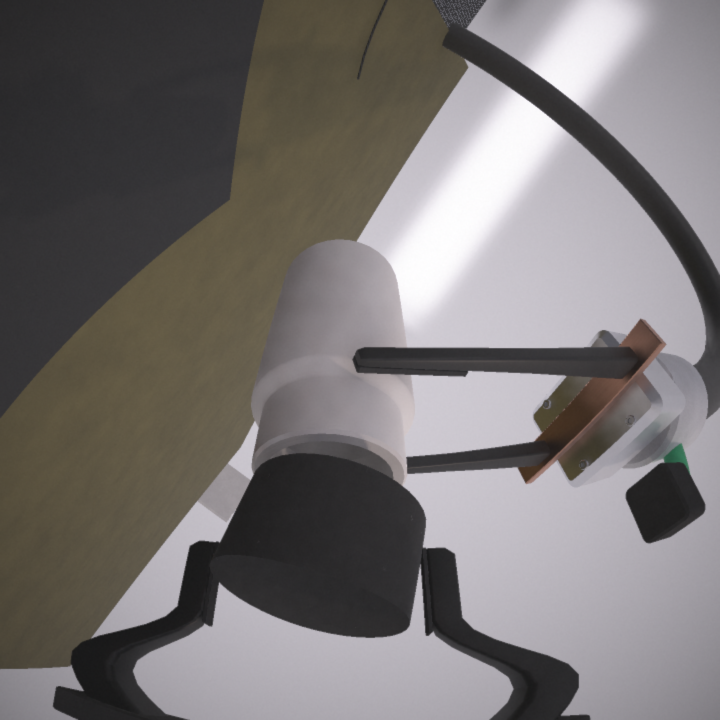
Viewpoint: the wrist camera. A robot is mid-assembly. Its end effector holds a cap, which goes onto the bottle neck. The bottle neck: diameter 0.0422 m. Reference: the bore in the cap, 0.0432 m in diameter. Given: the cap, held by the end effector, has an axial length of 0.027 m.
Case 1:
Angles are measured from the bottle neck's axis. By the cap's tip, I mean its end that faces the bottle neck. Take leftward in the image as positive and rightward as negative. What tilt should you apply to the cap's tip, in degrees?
13°
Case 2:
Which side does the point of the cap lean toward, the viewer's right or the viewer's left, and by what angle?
The viewer's right, 13°
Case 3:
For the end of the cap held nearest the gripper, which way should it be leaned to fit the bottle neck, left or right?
right
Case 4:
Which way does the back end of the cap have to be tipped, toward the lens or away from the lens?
Away from the lens
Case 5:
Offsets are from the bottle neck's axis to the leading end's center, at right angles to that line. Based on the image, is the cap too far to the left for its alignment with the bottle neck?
No
